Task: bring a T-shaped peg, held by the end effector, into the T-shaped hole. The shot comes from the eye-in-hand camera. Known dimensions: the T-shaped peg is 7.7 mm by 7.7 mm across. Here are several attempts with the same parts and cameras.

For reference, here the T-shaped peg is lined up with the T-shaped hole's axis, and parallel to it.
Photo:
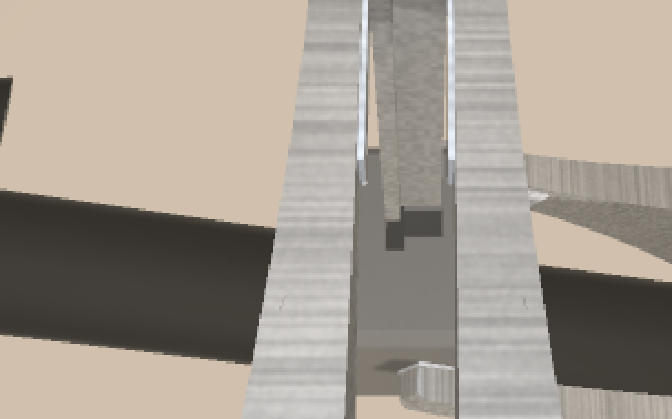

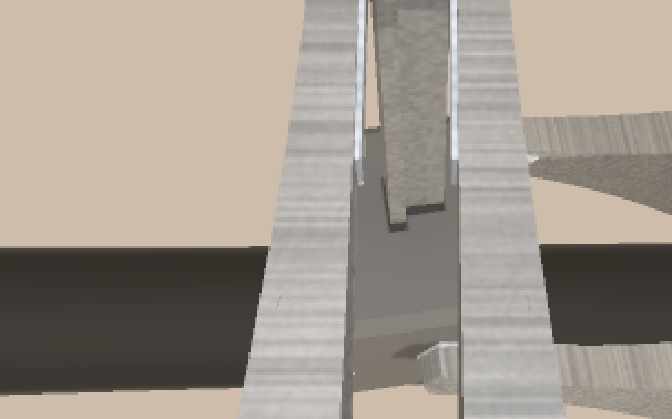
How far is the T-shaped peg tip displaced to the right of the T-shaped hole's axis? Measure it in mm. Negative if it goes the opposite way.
+0.1
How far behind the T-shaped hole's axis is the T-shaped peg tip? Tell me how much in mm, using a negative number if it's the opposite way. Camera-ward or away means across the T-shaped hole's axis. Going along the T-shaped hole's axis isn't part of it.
0.0
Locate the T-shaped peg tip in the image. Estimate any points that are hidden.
[414, 194]

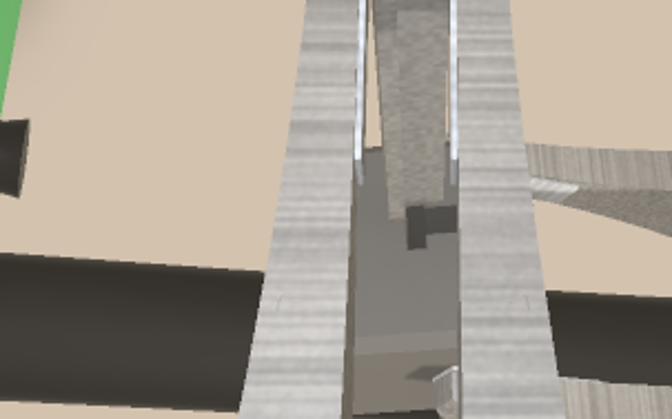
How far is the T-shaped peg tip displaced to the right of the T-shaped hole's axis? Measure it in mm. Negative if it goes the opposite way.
-2.3
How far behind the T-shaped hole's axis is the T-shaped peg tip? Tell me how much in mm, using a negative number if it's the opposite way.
+3.4
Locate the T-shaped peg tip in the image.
[414, 194]

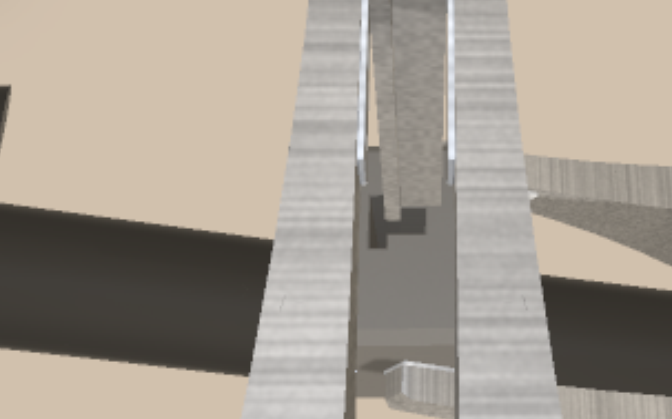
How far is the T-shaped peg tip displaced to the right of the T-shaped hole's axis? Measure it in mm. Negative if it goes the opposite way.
+2.7
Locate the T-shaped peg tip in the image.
[413, 194]

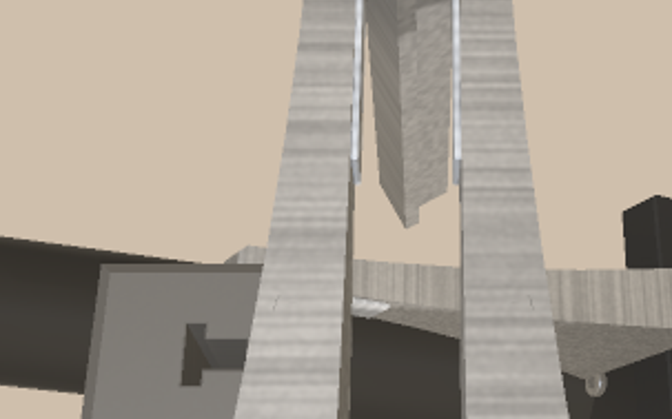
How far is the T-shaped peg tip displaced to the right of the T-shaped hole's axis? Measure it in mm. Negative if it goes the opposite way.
+31.2
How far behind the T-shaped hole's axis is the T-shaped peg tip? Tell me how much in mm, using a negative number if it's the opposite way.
+14.9
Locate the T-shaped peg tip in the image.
[417, 194]

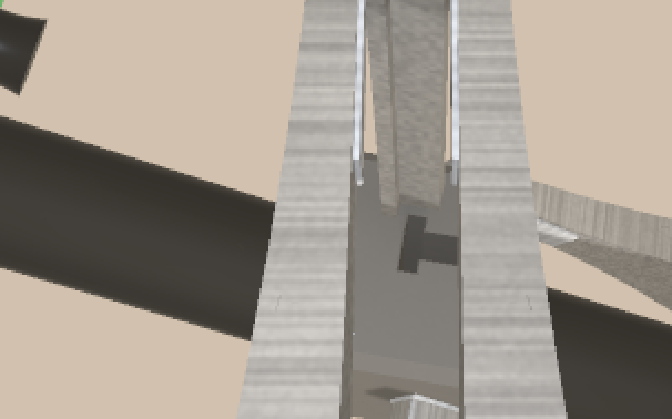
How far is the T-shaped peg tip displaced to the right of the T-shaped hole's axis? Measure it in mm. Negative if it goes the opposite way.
-3.3
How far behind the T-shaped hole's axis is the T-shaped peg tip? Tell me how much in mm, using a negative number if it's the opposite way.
+7.1
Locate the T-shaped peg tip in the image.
[414, 194]
